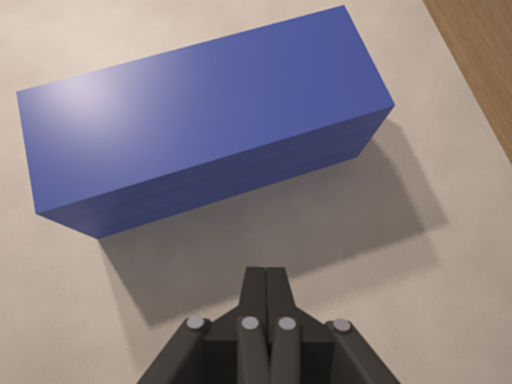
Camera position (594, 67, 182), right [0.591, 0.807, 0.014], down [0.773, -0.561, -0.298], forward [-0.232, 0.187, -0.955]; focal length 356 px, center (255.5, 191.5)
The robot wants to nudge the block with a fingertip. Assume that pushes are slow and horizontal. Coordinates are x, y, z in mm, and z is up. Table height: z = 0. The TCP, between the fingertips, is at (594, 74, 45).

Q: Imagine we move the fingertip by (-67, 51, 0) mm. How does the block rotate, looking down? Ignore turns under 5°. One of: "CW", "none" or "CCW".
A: CCW
